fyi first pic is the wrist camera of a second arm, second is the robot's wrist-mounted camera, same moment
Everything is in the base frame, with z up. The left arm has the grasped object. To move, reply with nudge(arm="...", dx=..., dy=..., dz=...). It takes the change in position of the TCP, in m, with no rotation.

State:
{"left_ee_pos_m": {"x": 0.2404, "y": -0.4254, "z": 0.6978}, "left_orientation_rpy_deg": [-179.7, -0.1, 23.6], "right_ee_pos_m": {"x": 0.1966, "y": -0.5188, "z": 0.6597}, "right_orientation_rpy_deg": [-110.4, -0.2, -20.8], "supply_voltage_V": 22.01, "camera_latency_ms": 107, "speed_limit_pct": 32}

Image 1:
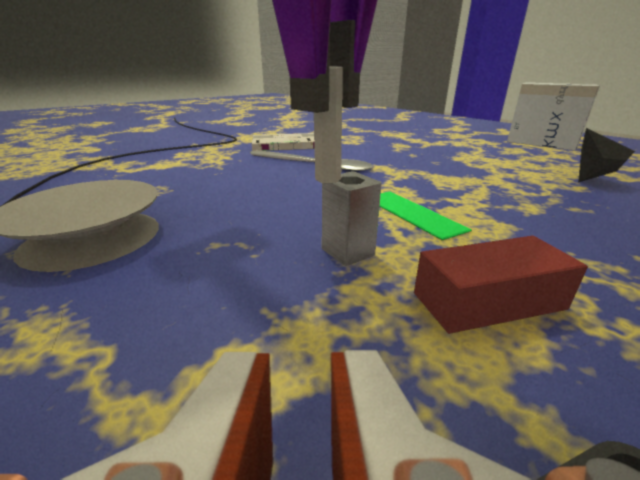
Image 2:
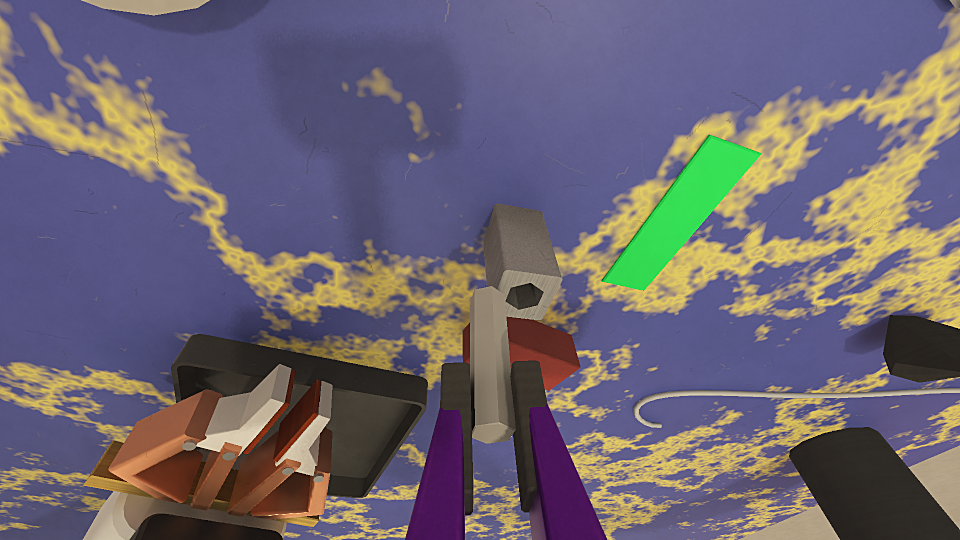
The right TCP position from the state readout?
{"x": 0.1966, "y": -0.5188, "z": 0.6597}

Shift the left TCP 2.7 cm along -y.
nudge(arm="left", dx=0.0000, dy=-0.0270, dz=0.0000)
